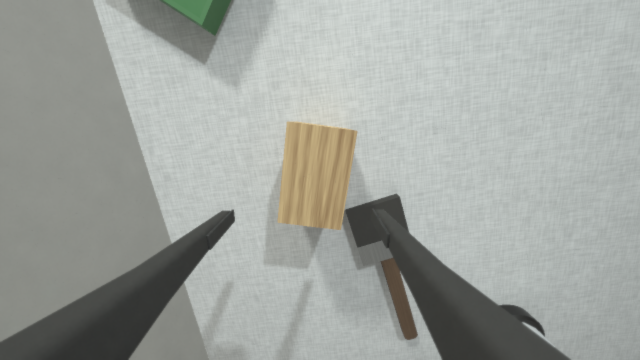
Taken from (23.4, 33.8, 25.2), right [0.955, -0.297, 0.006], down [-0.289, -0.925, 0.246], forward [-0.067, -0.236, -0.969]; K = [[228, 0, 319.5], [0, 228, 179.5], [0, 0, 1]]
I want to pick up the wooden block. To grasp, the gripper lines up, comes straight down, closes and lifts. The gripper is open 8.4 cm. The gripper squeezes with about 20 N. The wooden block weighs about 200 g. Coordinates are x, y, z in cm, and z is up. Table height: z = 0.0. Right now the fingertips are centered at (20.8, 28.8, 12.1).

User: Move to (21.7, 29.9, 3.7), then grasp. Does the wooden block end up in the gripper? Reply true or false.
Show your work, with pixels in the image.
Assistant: Open fingertips: (270, 168) and (357, 167)
Their height above the table: 3.7 cm
Way in: clear.
The fingers overlap it by 4.3 cm from their tips.
Width at the pads: 5.3 cm
Once gripped, the pads press on it about 5° from head-on.
Weight: about 200 g
Center of mass: (316, 168), 0.1 cm horizontally from the middle of where it's gripped
The pads can hold that.
Answer: true

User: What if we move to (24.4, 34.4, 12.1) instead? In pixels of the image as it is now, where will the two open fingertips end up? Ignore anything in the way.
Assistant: (255, 105) and (409, 104)

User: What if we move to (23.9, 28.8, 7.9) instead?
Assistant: (291, 182) and (397, 182)

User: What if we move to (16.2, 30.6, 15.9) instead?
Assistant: (94, 240) and (281, 238)

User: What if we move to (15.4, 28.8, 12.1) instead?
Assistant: (155, 239) and (288, 238)

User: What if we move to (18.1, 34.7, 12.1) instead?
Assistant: (149, 134) and (298, 133)

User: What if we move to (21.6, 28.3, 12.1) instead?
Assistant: (248, 217) and (384, 216)

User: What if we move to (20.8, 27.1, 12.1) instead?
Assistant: (244, 238) and (377, 237)

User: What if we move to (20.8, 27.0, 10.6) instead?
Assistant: (252, 229) and (372, 228)
